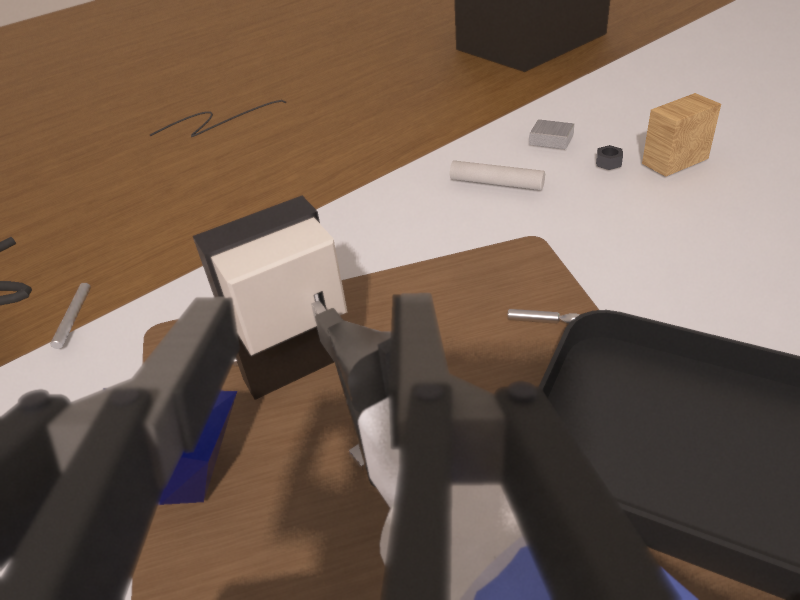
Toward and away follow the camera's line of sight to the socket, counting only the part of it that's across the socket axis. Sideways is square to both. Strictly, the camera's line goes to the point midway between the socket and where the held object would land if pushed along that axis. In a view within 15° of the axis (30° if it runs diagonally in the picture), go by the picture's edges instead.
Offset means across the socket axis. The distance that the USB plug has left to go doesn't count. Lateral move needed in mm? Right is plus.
3.8 mm
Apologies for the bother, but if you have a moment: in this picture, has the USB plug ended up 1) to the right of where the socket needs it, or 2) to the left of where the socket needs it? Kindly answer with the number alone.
2
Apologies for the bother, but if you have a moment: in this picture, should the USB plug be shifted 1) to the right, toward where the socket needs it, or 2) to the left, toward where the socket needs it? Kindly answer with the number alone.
1
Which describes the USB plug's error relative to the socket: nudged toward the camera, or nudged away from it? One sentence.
It's nudged away from the camera.
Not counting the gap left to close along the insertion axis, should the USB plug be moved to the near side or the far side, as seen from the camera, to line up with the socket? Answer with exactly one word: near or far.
near
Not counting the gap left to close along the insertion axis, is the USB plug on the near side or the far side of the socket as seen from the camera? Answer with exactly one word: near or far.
far
